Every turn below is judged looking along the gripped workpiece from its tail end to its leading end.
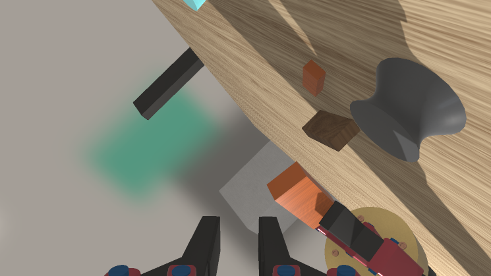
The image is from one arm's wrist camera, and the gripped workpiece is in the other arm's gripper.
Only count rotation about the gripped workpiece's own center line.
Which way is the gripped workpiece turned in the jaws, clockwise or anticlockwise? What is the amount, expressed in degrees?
Anticlockwise, 19.4°
